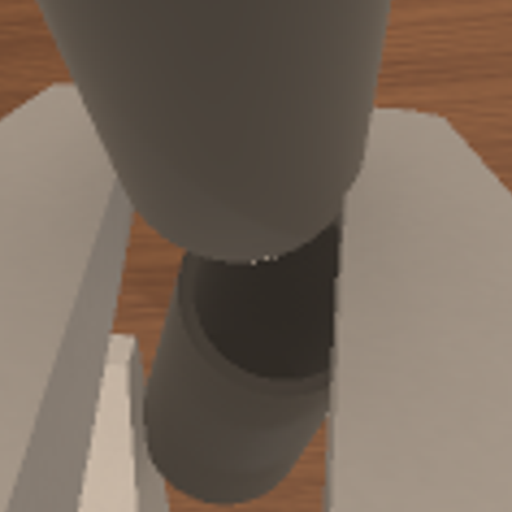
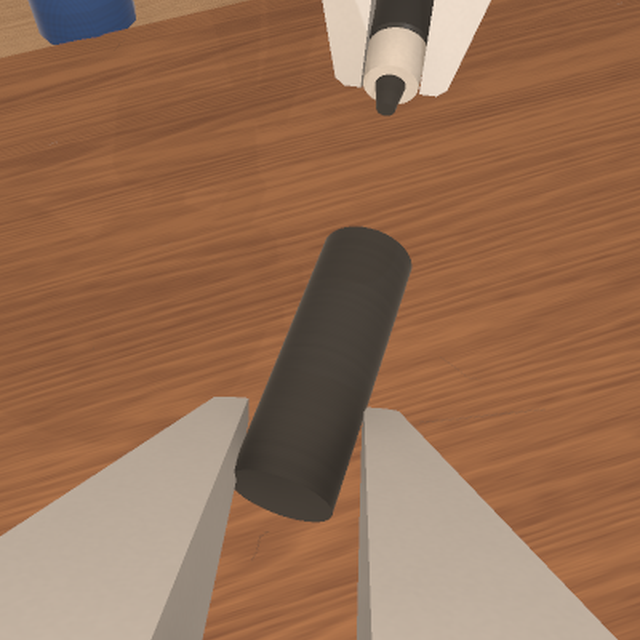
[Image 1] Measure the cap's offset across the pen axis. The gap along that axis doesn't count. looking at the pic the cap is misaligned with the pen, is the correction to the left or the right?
to the left
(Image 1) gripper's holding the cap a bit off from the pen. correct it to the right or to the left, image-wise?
to the left
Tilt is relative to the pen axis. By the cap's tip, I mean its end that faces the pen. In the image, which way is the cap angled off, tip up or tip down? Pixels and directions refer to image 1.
Tip up
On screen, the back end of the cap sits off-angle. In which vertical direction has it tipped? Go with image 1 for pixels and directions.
Down
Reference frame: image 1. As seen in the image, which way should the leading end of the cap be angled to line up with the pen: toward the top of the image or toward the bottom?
bottom
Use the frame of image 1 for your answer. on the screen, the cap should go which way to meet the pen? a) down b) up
b
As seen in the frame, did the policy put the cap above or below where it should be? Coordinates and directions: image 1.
Below
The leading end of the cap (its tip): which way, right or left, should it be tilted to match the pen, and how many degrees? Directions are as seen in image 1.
Left, 7°
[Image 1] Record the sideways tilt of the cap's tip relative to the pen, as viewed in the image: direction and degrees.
Right, 7°
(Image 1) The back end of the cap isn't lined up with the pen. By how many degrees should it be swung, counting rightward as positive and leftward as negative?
+7°
